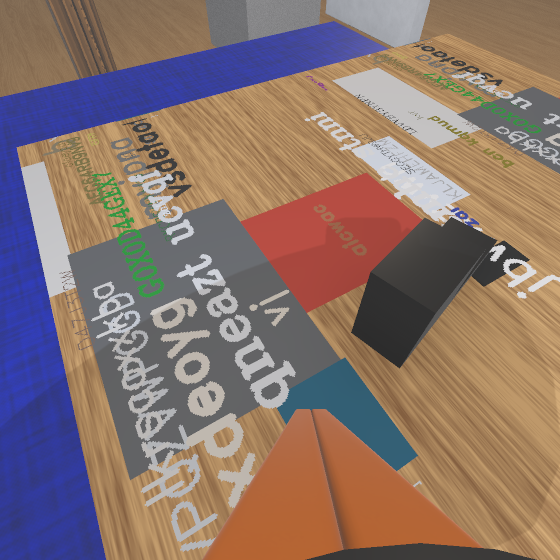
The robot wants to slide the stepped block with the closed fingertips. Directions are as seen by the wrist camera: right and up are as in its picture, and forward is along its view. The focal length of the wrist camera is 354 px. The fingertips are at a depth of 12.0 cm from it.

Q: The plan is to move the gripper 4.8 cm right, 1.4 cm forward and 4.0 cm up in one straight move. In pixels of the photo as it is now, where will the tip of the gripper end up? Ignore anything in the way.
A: (433, 296)

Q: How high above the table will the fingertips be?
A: 3.1 cm

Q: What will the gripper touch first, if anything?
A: The stepped block
